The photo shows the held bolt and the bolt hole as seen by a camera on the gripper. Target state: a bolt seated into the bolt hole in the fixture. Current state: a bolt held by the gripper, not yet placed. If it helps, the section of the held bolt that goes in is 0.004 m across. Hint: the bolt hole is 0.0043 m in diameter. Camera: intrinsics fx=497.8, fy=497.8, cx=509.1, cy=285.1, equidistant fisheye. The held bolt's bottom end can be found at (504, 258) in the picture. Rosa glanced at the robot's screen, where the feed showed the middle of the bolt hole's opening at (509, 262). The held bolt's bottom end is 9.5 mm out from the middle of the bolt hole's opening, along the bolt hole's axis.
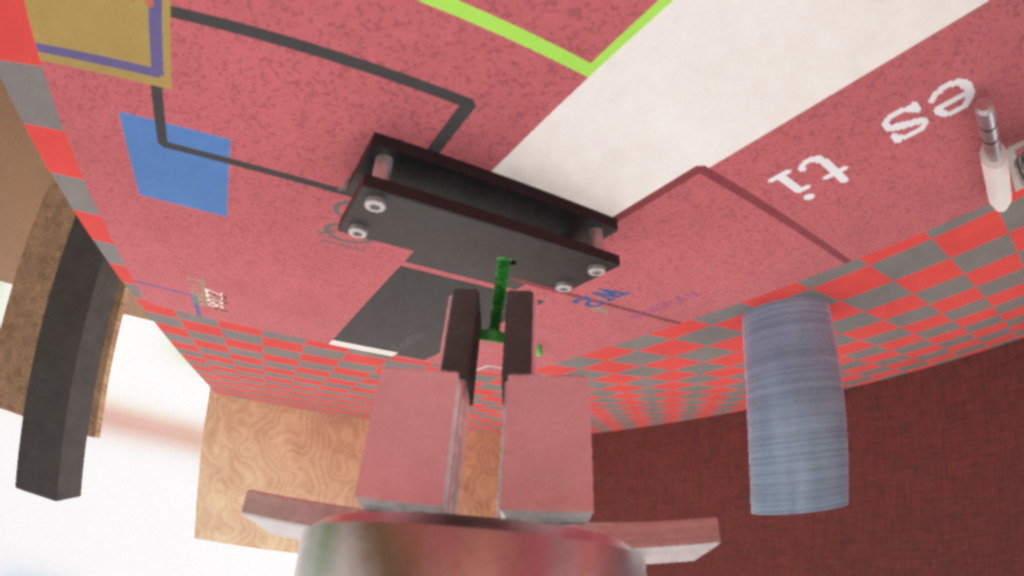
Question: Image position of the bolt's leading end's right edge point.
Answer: (511, 259)

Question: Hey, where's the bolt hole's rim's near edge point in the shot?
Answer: (509, 259)

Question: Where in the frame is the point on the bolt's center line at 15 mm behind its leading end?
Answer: (496, 313)

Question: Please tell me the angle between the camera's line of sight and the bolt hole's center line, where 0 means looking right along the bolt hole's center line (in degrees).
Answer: 66

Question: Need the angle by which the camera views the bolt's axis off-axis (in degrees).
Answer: 82

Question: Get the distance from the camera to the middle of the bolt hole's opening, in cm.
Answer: 16.1 cm

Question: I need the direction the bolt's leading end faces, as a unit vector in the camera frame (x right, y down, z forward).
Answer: [0.14, -0.99, 0.09]

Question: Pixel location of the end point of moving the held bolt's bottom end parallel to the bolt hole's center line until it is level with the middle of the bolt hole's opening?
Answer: (506, 228)

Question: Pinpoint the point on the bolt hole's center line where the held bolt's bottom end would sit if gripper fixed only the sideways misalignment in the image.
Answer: (508, 289)

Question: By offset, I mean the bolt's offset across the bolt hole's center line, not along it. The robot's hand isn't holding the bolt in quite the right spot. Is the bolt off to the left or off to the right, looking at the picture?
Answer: It's off to the left.

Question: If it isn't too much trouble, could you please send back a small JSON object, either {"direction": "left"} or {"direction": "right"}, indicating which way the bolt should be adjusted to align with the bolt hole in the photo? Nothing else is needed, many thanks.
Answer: {"direction": "right"}

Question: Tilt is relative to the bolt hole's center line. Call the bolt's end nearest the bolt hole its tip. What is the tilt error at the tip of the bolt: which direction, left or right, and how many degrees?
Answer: Right, 5°

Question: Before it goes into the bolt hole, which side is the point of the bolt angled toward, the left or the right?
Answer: It's angled toward the right.

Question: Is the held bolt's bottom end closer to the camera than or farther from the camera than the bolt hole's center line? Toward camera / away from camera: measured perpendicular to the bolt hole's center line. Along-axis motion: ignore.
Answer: closer

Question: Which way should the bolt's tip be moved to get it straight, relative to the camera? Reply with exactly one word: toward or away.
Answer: away

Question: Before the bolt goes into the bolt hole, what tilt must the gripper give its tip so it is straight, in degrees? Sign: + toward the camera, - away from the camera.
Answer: -16°
